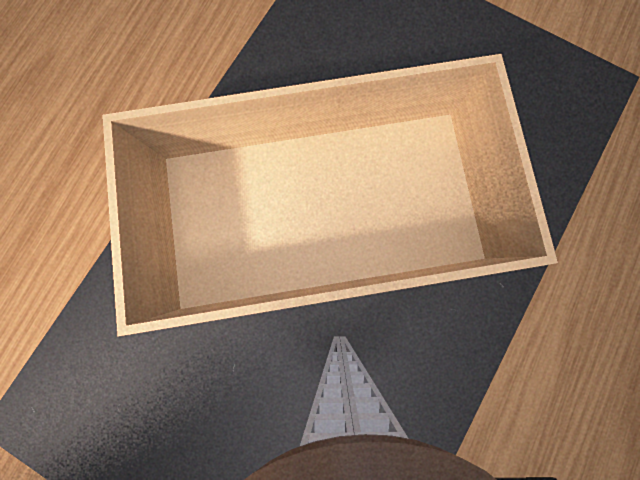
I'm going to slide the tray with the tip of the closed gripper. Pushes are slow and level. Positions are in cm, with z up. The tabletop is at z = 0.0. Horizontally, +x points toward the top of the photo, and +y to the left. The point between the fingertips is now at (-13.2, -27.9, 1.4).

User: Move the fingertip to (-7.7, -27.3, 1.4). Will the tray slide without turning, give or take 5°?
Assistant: Yes

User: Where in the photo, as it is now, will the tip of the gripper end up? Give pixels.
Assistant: (327, 248)

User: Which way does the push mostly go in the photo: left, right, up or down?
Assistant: up

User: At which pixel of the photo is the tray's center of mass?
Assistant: (321, 202)
